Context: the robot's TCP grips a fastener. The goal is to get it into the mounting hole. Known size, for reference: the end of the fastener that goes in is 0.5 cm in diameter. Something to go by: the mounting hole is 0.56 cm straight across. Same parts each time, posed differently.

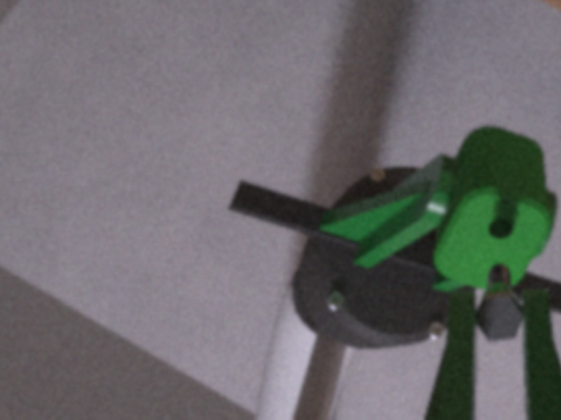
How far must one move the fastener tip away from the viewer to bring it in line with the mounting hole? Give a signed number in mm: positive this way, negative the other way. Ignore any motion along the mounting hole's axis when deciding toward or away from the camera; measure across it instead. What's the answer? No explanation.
-3.7
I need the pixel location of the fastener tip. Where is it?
[499, 274]
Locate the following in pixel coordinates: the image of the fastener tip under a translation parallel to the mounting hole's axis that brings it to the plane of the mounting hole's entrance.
[499, 242]

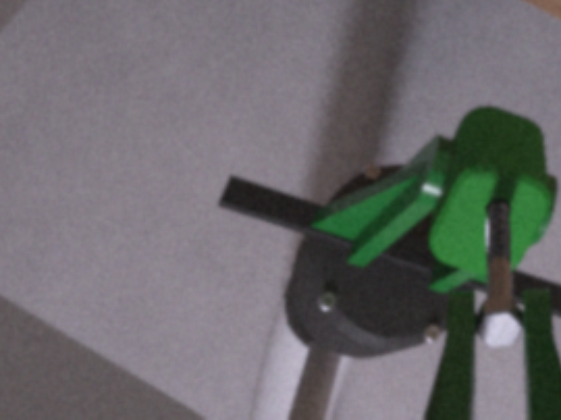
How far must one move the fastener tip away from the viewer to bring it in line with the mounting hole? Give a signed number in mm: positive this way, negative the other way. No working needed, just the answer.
0.0
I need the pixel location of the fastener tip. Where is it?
[498, 211]
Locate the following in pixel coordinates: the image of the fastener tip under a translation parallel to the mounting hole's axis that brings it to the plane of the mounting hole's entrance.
[498, 208]

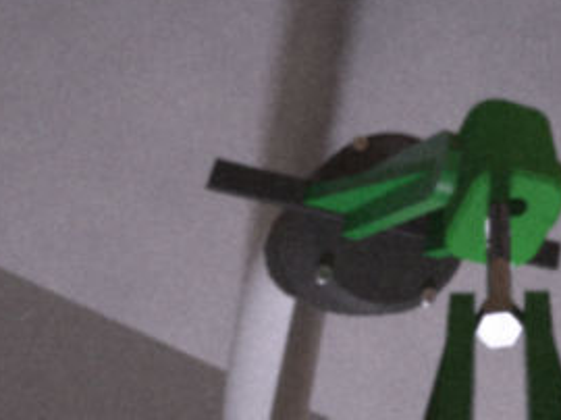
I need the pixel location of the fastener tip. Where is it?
[498, 211]
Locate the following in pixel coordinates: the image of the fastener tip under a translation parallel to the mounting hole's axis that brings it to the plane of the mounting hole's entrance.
[498, 209]

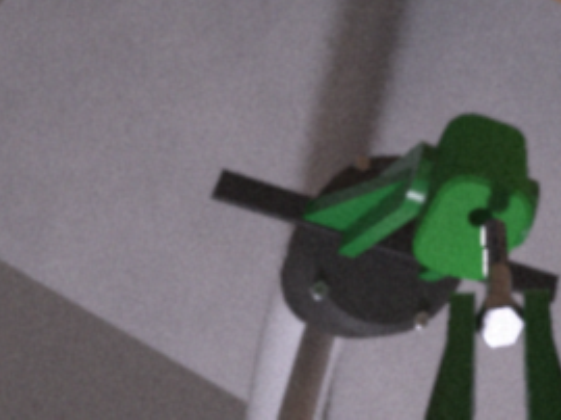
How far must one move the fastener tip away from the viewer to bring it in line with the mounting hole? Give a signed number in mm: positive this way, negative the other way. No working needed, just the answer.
+1.0
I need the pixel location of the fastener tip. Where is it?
[494, 227]
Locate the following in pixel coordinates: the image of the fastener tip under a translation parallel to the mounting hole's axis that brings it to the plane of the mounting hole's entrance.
[494, 213]

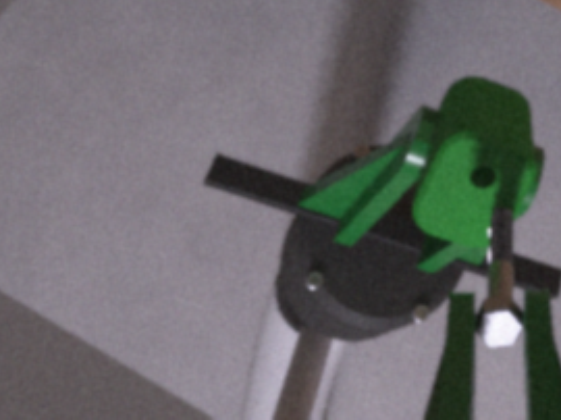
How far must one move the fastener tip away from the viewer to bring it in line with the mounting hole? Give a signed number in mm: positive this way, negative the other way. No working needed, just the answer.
-9.4
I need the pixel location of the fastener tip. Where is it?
[502, 216]
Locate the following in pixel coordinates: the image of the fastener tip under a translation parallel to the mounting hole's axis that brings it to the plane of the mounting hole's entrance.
[502, 214]

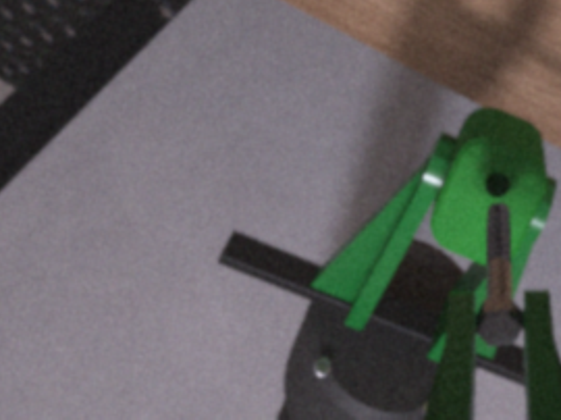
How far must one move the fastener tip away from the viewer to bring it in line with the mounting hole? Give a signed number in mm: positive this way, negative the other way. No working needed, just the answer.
-2.9
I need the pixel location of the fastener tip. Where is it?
[498, 211]
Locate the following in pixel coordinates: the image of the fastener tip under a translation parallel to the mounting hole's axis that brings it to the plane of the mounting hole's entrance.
[498, 198]

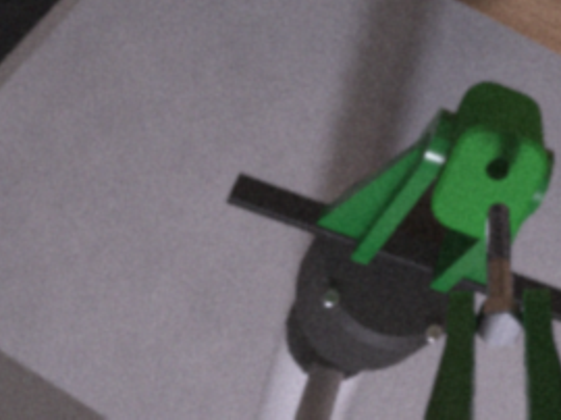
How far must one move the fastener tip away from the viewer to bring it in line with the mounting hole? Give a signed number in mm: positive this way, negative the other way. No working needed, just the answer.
-3.2
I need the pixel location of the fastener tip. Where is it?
[498, 211]
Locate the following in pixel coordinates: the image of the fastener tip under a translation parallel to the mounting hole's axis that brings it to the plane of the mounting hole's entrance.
[498, 182]

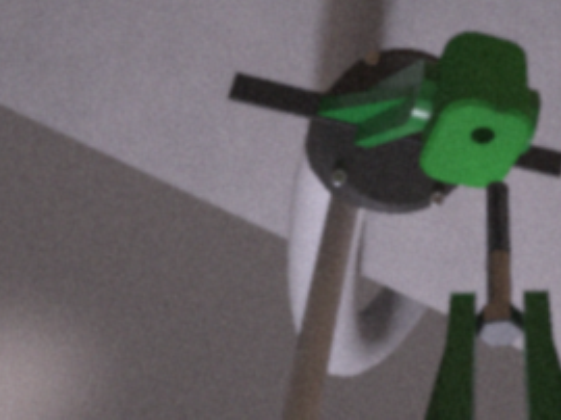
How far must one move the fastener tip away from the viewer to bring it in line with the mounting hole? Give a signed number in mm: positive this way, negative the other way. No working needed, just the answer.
+1.3
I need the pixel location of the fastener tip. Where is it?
[497, 187]
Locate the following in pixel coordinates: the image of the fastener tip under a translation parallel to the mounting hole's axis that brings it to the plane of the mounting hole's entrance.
[496, 131]
